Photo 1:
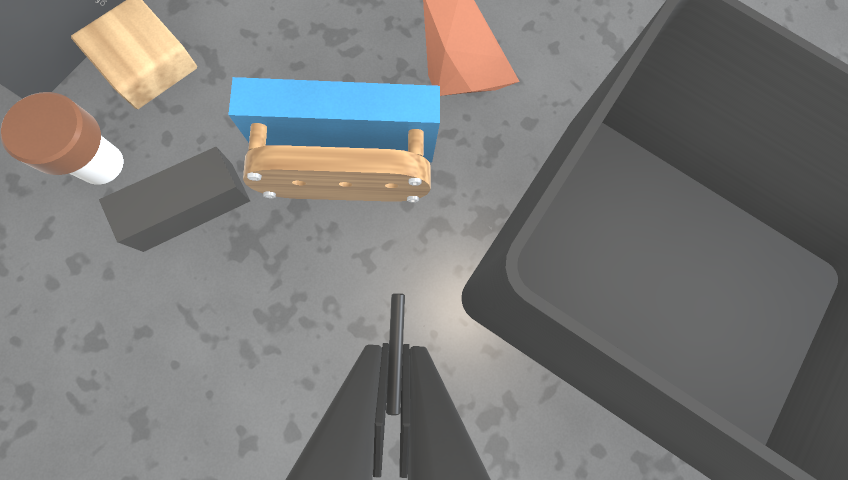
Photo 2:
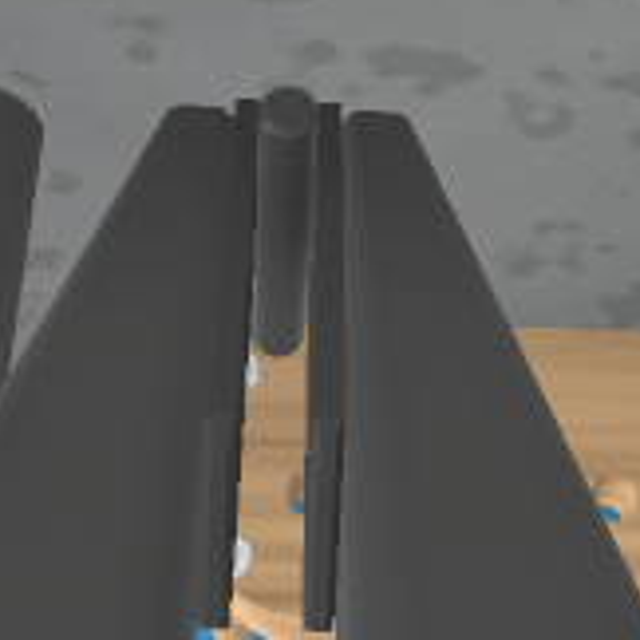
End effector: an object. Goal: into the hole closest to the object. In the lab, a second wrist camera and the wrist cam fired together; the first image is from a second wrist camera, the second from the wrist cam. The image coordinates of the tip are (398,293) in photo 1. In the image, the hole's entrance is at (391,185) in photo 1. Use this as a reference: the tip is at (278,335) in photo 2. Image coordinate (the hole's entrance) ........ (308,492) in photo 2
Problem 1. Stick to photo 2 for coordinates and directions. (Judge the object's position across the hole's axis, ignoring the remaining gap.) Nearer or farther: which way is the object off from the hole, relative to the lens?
Nearer
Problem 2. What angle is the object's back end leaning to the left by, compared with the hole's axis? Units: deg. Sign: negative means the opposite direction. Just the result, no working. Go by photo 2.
-1.1
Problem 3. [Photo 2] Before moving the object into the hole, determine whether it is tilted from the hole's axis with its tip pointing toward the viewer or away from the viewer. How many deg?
0.1° away
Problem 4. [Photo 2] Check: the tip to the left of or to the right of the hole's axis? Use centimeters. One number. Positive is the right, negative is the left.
-0.30
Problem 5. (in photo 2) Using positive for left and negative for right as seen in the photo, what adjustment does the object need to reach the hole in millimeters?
-3.0 mm
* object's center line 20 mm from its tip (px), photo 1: (395,359)
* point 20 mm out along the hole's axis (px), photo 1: (390,244)
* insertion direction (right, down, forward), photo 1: [0.01, -0.98, 0.22]
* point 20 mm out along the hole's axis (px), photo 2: (311,406)
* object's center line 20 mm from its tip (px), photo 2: (283,218)
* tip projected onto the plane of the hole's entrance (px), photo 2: (278,499)
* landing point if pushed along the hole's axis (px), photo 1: (400,185)
